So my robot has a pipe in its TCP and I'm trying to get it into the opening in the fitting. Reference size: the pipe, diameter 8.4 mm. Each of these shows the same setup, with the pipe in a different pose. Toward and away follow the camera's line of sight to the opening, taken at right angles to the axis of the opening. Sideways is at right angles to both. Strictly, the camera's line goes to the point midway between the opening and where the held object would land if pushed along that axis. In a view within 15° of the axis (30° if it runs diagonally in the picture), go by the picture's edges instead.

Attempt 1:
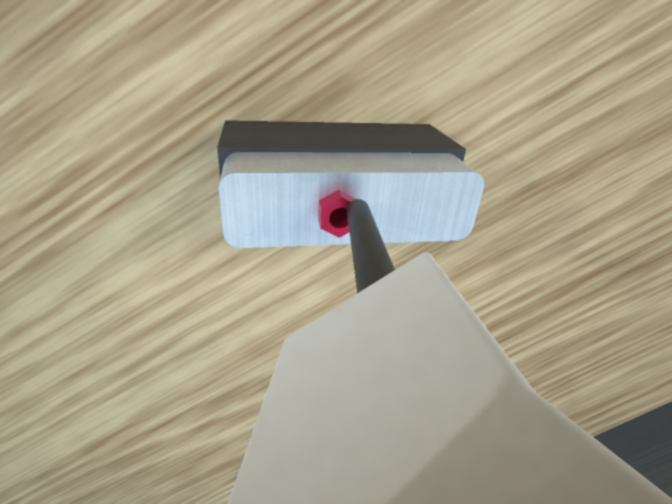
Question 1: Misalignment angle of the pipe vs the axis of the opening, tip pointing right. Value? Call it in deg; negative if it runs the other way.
+3.2
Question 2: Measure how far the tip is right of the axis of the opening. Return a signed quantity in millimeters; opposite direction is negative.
+7.1
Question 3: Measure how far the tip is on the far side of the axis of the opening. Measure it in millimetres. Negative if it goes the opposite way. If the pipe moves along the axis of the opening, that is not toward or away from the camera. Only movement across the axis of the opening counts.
-0.8
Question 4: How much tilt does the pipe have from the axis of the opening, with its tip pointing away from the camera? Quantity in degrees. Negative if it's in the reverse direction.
+16.7

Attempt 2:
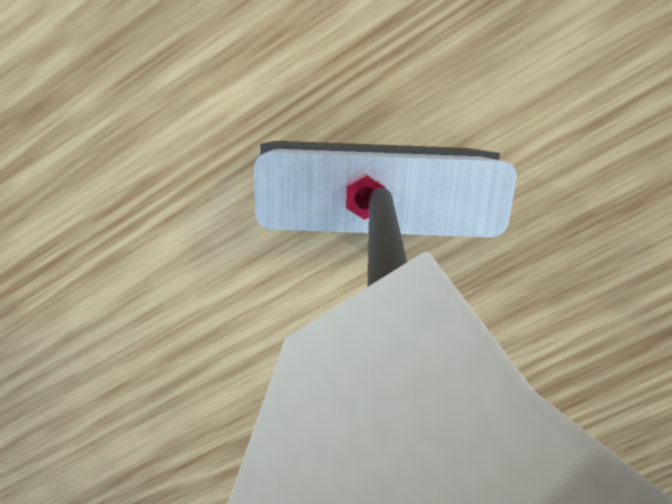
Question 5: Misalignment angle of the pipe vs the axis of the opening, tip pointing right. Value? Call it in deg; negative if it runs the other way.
+4.8
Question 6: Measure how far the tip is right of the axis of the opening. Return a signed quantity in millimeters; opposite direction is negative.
+5.0
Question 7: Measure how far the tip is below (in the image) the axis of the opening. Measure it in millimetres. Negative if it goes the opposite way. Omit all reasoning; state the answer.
-0.8
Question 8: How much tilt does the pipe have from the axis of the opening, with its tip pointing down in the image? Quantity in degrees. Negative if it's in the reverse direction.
-2.6

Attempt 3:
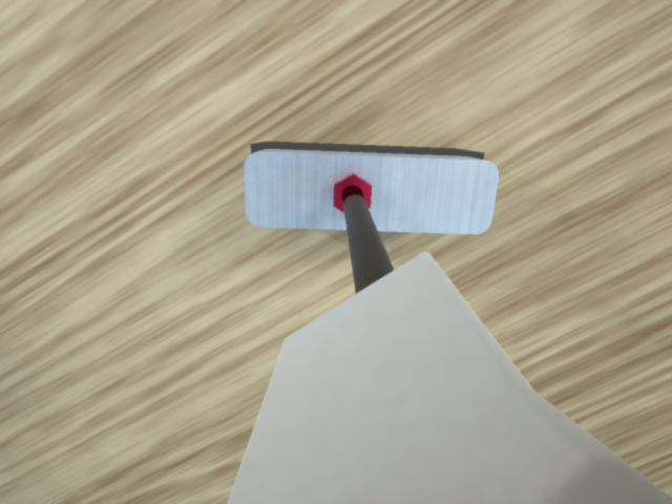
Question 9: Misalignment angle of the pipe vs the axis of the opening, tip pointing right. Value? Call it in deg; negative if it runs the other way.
-0.2
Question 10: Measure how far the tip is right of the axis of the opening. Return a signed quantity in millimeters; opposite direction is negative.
+0.4
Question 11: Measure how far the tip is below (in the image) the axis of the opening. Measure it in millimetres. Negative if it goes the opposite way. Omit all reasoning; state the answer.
+1.9
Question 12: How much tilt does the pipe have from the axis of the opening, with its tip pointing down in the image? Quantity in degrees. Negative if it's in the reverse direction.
-1.1

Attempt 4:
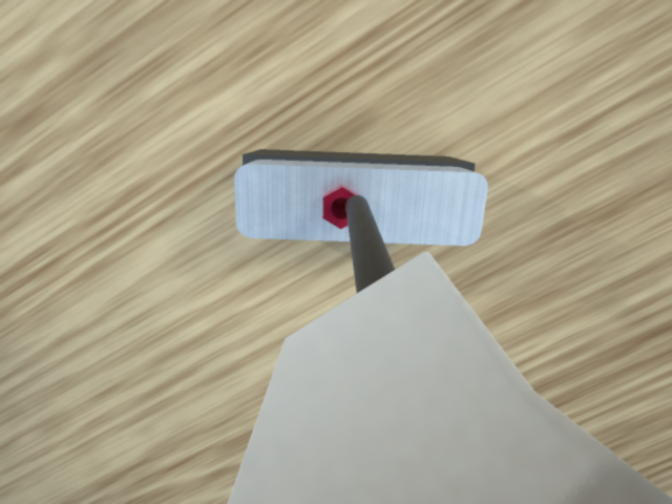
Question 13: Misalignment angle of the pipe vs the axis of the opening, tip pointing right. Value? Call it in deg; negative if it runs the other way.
-0.2
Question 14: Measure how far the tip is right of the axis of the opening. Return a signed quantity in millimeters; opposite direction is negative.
+5.5
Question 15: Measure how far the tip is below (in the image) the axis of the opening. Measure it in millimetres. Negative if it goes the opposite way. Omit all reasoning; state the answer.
-2.9
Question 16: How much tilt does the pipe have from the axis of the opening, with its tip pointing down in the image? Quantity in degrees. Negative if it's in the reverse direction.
-0.8

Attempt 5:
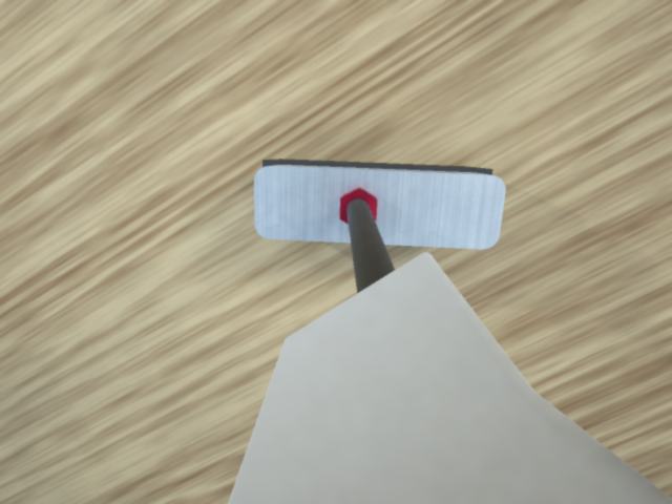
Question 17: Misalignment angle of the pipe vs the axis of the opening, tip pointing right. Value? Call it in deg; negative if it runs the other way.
-2.7
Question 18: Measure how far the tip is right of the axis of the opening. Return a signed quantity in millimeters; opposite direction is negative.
-0.2
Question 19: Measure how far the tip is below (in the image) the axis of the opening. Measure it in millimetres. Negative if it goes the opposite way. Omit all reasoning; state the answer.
-1.3
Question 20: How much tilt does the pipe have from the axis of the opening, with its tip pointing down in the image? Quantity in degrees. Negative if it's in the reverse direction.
-3.7

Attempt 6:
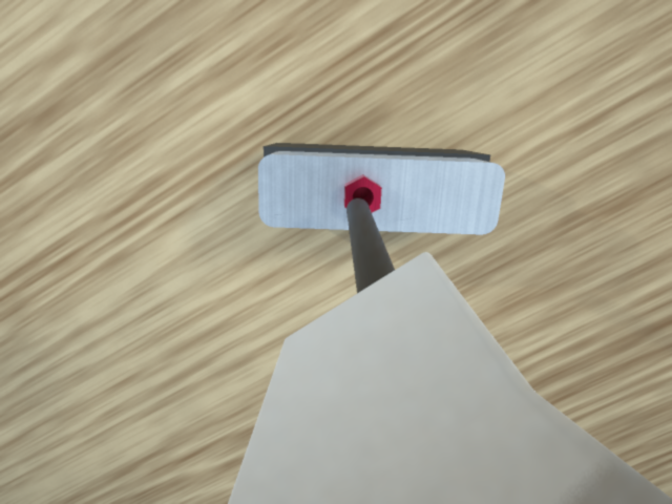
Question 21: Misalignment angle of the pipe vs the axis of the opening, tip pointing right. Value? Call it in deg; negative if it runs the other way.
-0.1
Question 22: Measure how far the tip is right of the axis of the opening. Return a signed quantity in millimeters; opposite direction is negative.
-2.9
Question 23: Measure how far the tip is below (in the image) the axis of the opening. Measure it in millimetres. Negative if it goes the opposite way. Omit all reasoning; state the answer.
+1.7
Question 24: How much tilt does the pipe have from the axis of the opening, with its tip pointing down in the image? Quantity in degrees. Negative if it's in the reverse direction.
-0.1

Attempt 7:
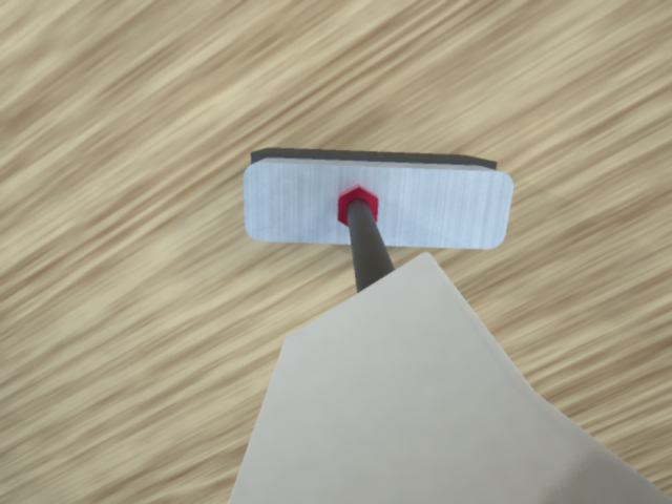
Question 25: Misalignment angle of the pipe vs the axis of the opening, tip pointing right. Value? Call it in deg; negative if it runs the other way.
0.0
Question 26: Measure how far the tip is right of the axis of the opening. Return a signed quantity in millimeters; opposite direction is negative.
0.0
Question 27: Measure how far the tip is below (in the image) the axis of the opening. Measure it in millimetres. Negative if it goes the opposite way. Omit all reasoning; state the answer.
0.0
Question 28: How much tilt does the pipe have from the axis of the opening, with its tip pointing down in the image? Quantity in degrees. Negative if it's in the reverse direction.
0.0
